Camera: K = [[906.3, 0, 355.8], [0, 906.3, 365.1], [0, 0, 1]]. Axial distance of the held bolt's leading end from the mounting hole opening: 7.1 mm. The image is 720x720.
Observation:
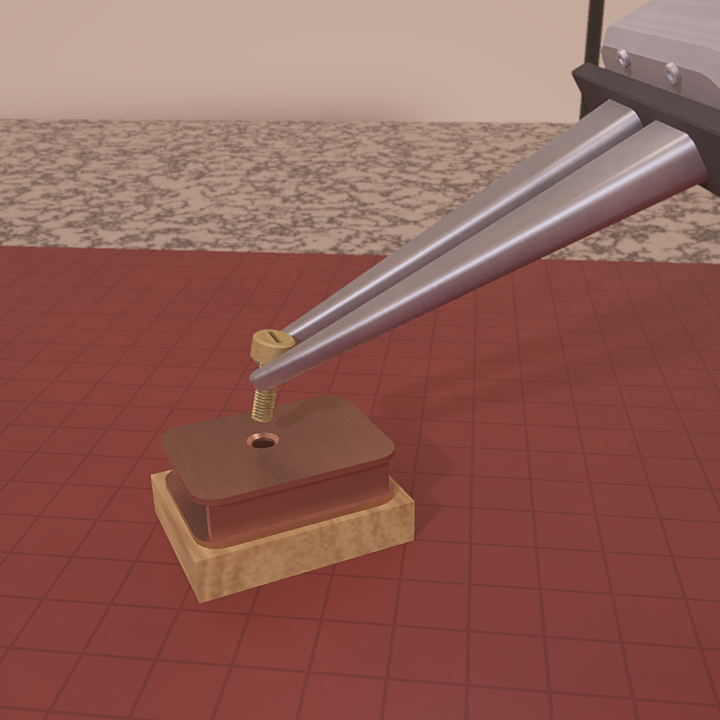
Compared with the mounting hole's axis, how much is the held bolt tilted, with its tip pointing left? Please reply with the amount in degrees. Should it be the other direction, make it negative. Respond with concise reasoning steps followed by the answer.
Tip at (261, 417)
20 mm back along its center line: (272, 352)
If it were straight, that would be at (257, 351)
The difference has a component of 14.6 px right
At about 3.74 px/mm, that's 14.6 / 3.74 = 3.9 mm
Its back end leans asin(3.9 / 20) = 11° that way, so its tip points left
=> 11
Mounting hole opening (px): (262, 440)
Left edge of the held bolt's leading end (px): (251, 416)
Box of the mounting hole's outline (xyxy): [251, 434, 274, 446]
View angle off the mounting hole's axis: 61 deg
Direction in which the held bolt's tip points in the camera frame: [-0.18, 0.90, 0.39]
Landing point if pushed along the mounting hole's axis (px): (263, 439)
